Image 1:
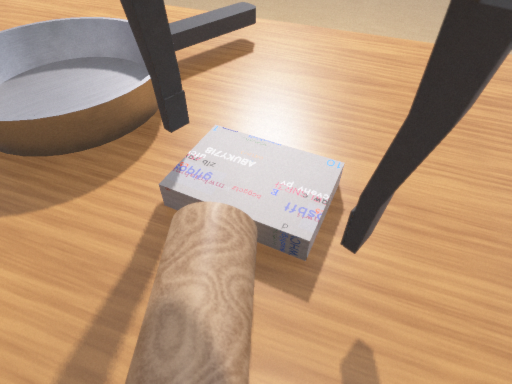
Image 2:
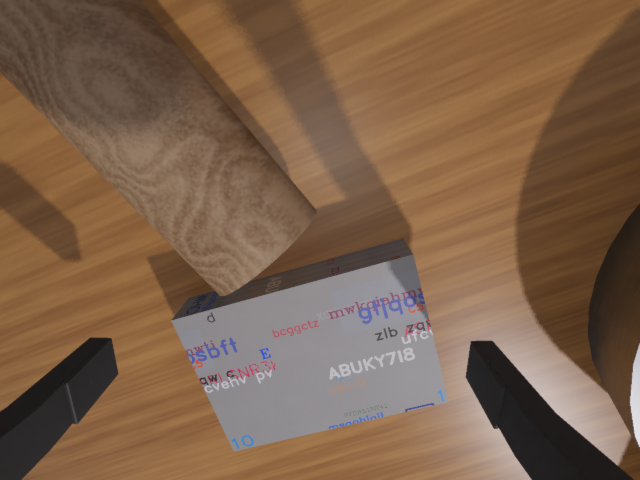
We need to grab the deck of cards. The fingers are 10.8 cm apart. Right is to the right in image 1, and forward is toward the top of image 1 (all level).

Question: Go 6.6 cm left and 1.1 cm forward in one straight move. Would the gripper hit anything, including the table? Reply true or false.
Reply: true
